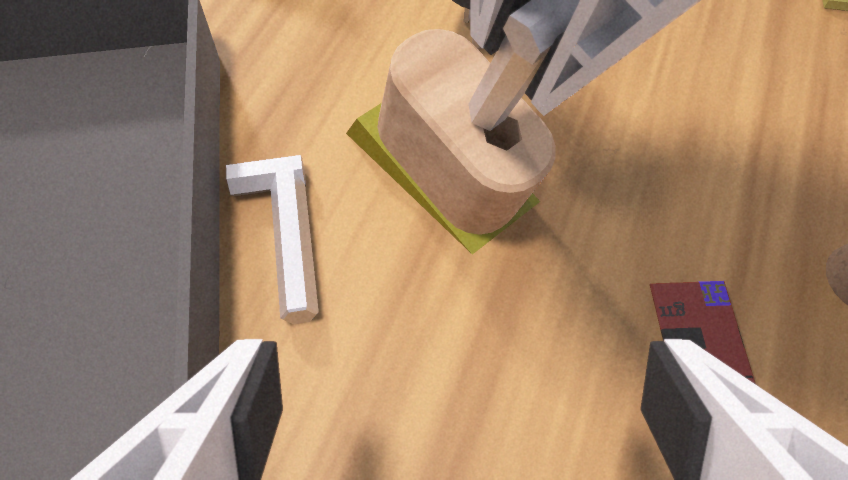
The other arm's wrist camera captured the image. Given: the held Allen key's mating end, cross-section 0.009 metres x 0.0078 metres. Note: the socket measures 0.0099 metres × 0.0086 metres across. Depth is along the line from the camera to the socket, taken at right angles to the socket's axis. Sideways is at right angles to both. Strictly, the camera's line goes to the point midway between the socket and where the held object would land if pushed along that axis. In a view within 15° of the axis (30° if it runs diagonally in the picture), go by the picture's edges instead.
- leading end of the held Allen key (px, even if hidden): (486, 112)
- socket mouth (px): (502, 131)
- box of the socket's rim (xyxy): [482, 113, 521, 149]
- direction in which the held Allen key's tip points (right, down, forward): [-0.12, 0.15, 0.98]
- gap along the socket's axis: 0.9 mm
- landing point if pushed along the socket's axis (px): (485, 114)
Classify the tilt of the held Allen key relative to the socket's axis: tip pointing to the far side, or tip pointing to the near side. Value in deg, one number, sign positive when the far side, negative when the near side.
11
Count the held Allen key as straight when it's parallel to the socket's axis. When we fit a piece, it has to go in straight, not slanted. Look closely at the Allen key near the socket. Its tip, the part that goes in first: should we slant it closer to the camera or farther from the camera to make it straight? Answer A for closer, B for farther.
A
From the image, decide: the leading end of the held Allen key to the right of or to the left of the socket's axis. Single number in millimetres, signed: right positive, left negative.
-5.2
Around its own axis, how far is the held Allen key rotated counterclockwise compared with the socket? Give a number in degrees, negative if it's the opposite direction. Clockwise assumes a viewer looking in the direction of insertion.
0
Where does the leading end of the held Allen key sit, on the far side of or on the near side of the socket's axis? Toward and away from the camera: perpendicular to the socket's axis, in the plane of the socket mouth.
far side
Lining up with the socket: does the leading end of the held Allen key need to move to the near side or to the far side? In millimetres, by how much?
1.8 mm to the near side
